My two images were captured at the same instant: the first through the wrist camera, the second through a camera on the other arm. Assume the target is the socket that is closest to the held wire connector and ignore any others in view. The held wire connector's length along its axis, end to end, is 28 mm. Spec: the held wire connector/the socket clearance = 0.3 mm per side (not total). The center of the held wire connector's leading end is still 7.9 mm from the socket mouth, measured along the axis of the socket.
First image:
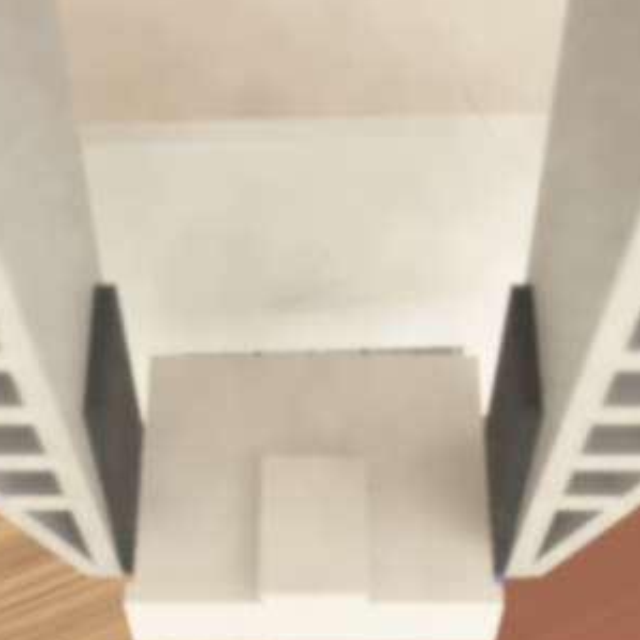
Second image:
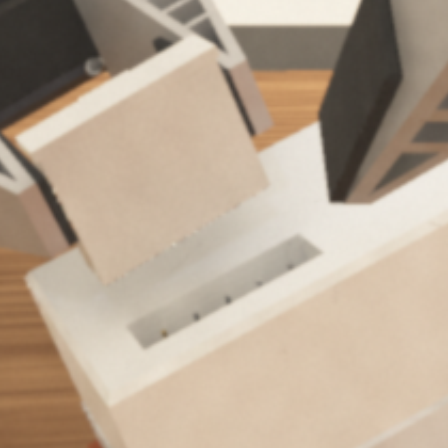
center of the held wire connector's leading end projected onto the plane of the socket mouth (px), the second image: [194, 265]
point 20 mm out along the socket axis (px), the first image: [322, 531]
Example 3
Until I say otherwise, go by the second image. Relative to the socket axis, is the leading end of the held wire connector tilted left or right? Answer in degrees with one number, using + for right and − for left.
3
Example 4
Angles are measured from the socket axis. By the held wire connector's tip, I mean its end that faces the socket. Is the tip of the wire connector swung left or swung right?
It's swung right.
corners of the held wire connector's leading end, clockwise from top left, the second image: [88, 268], [248, 171], [271, 186], [105, 287]
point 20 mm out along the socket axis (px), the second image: [183, 188]
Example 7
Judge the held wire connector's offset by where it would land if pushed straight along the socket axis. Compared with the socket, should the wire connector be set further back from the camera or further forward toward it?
Further forward
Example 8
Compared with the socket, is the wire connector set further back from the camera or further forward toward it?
Further back
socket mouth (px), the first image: [312, 372]
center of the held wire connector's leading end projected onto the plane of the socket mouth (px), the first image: [310, 313]
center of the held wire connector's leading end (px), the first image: [314, 376]
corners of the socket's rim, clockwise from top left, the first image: [158, 354], [466, 345], [457, 390], [164, 399]
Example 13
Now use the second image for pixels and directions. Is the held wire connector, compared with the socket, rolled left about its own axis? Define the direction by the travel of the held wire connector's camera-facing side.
no
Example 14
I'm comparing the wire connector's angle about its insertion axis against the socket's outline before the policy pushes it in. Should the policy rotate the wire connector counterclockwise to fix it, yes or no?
No.
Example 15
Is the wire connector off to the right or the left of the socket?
It's off to the left.
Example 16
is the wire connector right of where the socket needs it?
no
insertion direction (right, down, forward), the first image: [-0.06, -0.87, 0.49]
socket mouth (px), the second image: [223, 289]
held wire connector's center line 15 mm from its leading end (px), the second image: [145, 155]
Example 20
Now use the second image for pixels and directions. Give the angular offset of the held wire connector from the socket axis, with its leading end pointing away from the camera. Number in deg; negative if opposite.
1
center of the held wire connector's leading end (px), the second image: [179, 227]
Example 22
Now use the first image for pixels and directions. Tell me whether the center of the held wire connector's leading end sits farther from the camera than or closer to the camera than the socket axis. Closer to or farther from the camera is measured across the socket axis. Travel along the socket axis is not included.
closer
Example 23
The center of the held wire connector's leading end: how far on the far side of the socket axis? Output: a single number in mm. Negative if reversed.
-11.2
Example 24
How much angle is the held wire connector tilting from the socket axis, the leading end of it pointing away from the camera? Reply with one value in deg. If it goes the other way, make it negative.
0
